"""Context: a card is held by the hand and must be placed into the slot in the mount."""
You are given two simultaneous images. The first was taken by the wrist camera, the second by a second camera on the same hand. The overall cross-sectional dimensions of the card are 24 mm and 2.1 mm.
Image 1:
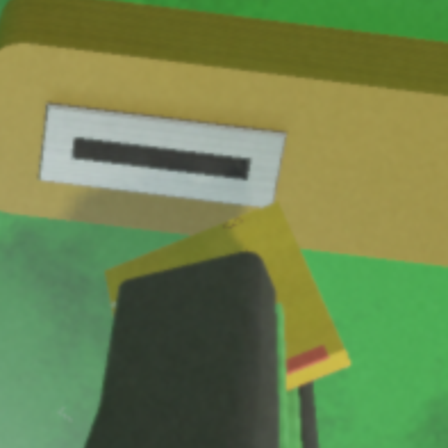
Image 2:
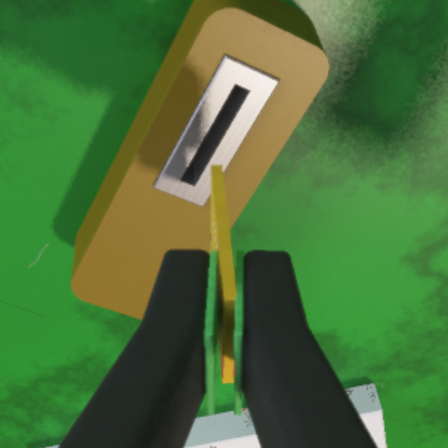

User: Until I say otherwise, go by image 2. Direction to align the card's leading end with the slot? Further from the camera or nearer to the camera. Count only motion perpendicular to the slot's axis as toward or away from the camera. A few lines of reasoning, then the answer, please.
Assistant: Image 2: leading end at [215, 210], slot at [214, 137]
Image 1: leading end at [193, 241], slot at [161, 158]
Let g be the gap along the axis, d the offset away from image 2's camera, and s the offset to the right in image 2
s ≈ -1.5 mm
In image 2 it looks 14.0 mm out along the axis: 0.5 g + 0.86 d + 0.01 s = 14.0
In image 1 it looks 10.4 mm out along the axis: 0.52 g - 0.38 d - 0.77 s = 10.4
Solving: g = 20.8 mm, d = 4.2 mm
Answer: Nearer
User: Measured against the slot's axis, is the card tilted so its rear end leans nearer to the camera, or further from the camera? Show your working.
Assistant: If it were straight, the card would be seen about 35° from end-on
It's seen about 45° from end-on
Its rear end leans 45 - 35 = 10° further from the camera, so its leading end points nearer to the camera
Answer: Further
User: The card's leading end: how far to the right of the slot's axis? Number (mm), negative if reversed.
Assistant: -1.5
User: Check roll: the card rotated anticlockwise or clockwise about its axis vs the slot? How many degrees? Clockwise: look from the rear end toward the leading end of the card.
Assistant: Anticlockwise, 28°
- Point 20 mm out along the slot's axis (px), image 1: [160, 240]
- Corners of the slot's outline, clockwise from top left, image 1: [73, 136], [251, 158], [247, 180], [70, 158]
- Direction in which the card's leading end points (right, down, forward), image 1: [-0.13, -0.32, 0.94]
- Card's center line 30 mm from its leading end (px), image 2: [228, 334]
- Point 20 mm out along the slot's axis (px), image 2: [221, 190]
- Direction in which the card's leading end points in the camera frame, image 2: [-0.07, -0.75, 0.65]
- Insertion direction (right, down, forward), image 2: [-0.07, -0.64, 0.77]
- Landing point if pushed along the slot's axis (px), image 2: [209, 154]
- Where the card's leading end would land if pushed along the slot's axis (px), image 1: [191, 156]
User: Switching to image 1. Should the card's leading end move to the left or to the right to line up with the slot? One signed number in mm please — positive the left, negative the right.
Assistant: 4.3
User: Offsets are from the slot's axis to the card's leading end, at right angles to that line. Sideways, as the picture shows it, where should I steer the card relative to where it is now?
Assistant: Further left
